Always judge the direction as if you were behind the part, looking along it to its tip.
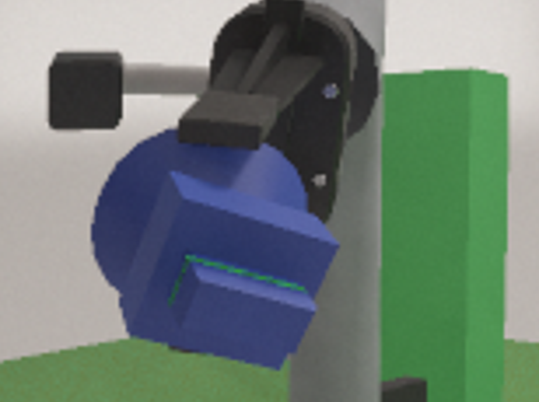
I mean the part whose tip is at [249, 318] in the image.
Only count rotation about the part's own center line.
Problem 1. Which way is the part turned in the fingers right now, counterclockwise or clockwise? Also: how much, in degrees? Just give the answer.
19.1° counterclockwise
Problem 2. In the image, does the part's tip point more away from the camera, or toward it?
toward
